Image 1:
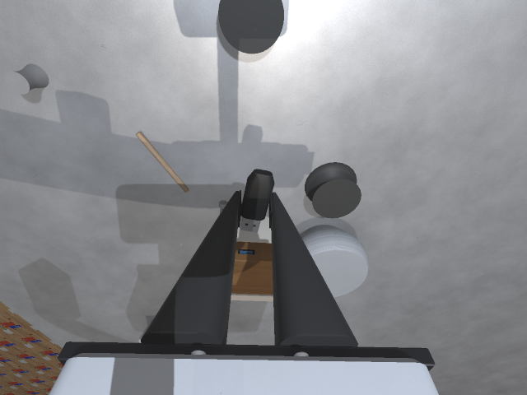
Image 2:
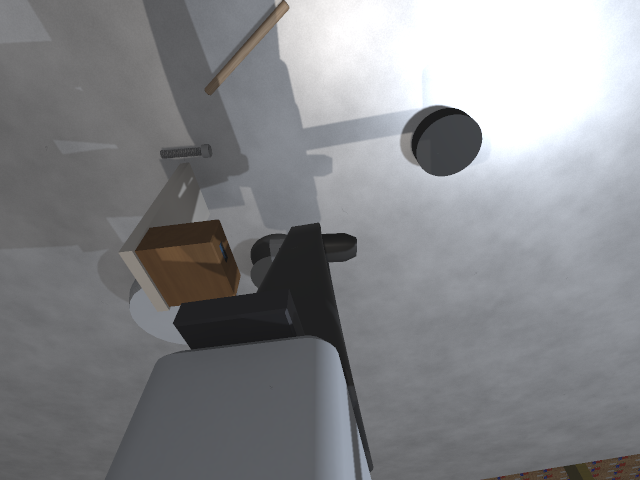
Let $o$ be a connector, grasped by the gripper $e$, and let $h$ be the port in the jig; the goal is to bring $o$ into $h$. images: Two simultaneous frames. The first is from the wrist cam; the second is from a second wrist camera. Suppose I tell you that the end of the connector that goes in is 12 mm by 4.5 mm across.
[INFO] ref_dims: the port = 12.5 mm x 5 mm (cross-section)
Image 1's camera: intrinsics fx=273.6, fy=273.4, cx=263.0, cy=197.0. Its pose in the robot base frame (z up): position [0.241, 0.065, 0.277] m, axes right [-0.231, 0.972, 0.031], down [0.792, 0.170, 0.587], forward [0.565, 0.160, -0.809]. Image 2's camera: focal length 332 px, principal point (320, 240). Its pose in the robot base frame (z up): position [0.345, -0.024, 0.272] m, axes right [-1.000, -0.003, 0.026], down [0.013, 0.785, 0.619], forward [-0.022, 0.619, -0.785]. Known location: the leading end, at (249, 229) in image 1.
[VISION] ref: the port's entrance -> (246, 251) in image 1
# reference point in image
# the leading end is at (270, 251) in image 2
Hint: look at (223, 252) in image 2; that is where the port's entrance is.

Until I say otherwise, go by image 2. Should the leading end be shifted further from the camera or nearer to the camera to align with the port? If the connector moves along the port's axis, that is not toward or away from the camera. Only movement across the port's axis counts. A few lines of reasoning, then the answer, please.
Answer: Image 2: leading end at (270, 251), port at (223, 252)
Image 1: leading end at (249, 229), port at (246, 251)
Let g be the gap along the axis, d the offset away from image 2's camera, and s the offset downward in image 2
s ≈ 2.4 mm
In image 2 it looks 23.8 mm out along the axis: 0.94 g + 0.34 d = 23.8
In image 1 it looks 0.4 mm across the axis (right is positive): 0.58 d + 0.81 s = 0.4
Solving: g = 26.3 mm, d = -2.7 mm
Answer: further

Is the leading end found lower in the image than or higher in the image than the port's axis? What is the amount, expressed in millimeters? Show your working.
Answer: Leading end at (270, 251), port at (223, 252)
Gap along the axis ≈ 26.2 mm
Pushed straight in, it lands at (222, 256)
Its miss has a component of 4.4 px toward the bottom of the picture
Scale that way ≈ 1.86 px/mm
Offset = 4.4 / 1.86 = 2.4 mm
Answer: lower, 2.4 mm

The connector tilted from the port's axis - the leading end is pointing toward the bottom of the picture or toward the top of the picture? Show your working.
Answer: Leading end at (270, 251)
30 mm back along its center line: (327, 248)
If it were straight, that would be at (326, 244)
The difference has a component of 3.8 px toward the bottom of the picture
At about 1.89 px/mm, that's 3.8 / 1.89 = 2.0 mm
Its tail end leans asin(2.0 / 30) = 4° that way, so its leading end points toward the top of the picture
Answer: up

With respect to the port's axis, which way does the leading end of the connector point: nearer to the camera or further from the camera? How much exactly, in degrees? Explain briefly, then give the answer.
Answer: If it were straight, the connector would be seen about 78° from end-on
It's seen about 84° from end-on
Its tail end leans 84 - 78 = 6° further from the camera, so its leading end points nearer to the camera
Answer: nearer, 6 degrees
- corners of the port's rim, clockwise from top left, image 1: (238, 248), (254, 249), (254, 254), (237, 253)
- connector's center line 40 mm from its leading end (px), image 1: (261, 180)
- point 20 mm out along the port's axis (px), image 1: (248, 232)
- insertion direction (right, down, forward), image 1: [-0.10, 0.81, 0.58]
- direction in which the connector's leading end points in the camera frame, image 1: [-0.21, 0.81, 0.54]
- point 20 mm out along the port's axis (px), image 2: (259, 247)
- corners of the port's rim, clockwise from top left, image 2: (221, 240), (228, 257), (226, 263), (219, 246)
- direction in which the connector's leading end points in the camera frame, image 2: [-1.00, 0.05, -0.04]
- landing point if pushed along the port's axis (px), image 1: (246, 255)
